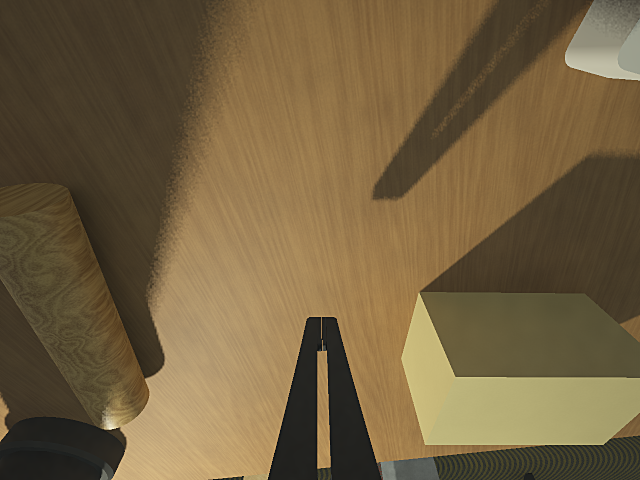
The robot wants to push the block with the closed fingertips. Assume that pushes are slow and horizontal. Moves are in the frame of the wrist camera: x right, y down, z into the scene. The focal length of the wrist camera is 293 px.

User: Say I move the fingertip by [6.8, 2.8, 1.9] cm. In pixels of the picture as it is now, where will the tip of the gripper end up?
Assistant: [454, 365]

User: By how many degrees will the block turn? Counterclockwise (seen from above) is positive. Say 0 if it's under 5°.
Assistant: 0

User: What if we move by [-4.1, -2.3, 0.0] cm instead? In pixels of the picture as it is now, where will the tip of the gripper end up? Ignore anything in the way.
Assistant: [230, 268]

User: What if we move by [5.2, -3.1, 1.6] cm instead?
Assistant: [425, 248]

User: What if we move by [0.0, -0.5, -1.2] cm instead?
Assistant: [321, 314]

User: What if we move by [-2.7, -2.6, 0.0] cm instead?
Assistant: [260, 260]

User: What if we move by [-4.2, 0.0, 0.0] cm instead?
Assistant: [227, 319]

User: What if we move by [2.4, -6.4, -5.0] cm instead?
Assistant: [409, 137]

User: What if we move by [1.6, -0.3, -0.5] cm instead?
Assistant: [357, 315]

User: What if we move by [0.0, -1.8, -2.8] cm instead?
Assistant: [322, 290]
